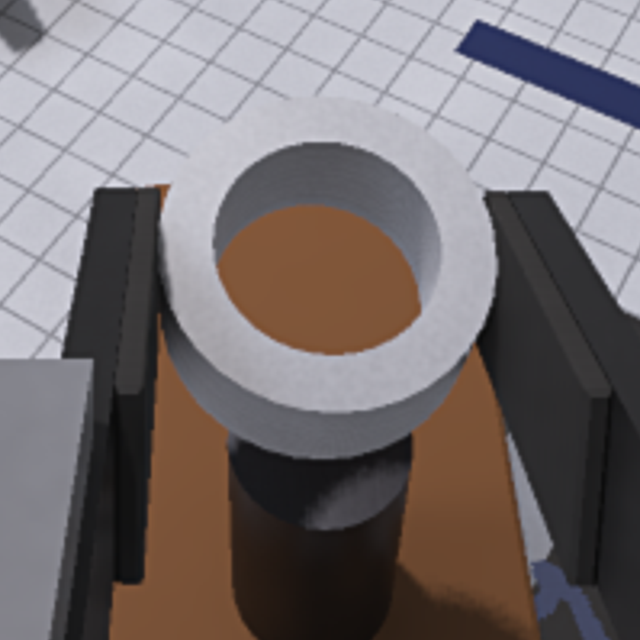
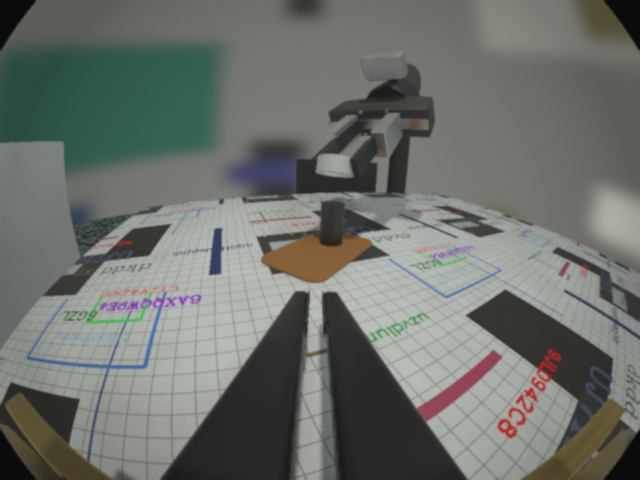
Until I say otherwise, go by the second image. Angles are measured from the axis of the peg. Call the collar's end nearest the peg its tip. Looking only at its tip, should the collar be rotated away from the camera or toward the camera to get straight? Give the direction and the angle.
Away from the camera, 11°
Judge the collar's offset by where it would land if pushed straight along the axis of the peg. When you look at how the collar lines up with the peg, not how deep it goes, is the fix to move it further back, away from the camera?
Yes
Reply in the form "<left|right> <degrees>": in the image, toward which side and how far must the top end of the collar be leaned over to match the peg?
left 4
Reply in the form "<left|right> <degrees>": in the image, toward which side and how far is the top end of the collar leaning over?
right 4
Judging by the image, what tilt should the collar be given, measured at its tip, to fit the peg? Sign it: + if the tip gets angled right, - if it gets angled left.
4°
